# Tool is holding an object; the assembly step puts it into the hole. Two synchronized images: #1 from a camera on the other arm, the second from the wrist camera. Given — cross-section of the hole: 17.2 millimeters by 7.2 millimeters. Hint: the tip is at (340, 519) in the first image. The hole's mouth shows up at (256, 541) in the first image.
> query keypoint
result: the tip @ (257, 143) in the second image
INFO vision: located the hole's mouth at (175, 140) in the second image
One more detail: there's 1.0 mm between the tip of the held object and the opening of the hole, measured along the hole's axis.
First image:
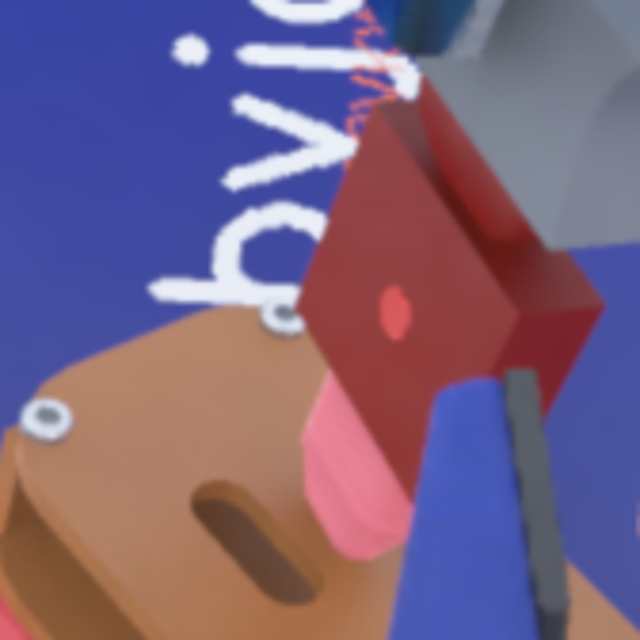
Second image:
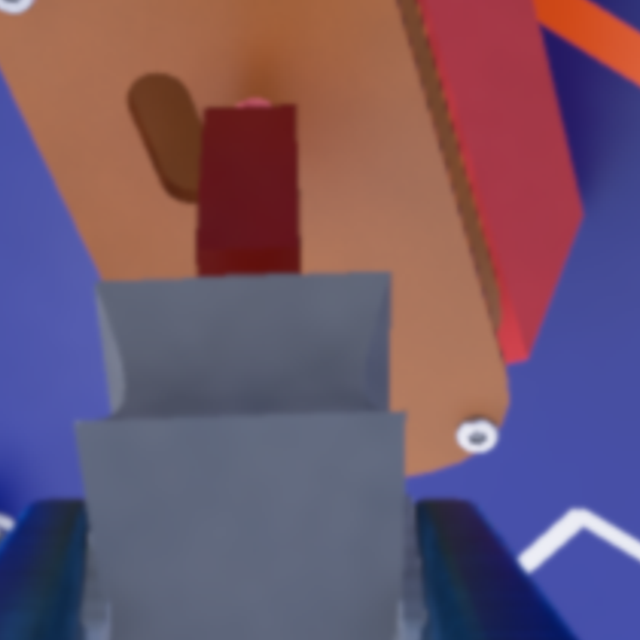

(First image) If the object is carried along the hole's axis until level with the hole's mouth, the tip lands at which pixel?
(337, 525)
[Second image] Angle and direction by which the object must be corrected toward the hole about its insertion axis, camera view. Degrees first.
16° counterclockwise
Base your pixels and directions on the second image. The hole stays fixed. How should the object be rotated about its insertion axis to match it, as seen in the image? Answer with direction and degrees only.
counterclockwise 16 degrees
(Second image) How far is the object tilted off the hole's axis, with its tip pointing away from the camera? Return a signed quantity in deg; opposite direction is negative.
2
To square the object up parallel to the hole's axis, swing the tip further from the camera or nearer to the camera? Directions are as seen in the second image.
Nearer
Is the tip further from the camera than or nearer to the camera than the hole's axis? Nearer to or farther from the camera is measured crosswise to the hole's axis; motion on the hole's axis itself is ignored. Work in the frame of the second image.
Nearer
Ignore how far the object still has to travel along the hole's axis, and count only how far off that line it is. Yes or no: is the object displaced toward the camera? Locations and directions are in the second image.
Yes
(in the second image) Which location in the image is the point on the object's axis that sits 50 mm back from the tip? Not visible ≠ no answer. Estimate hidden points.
(254, 432)
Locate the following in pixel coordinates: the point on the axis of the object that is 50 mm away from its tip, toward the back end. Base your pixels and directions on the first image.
(520, 125)
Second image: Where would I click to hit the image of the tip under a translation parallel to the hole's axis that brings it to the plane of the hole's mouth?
(257, 139)
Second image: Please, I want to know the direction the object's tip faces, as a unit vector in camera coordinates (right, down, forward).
[0.01, -0.65, 0.76]
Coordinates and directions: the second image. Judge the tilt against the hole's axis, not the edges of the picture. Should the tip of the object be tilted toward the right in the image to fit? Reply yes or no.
yes
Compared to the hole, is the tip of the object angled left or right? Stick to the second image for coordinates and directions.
Left.
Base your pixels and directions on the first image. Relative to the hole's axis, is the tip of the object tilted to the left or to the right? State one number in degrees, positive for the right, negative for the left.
-1
